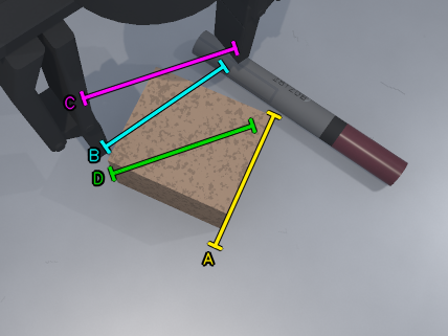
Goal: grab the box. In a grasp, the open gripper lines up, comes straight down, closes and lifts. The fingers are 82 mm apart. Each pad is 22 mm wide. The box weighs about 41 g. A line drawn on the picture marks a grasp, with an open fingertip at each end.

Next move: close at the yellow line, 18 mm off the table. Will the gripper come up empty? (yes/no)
no
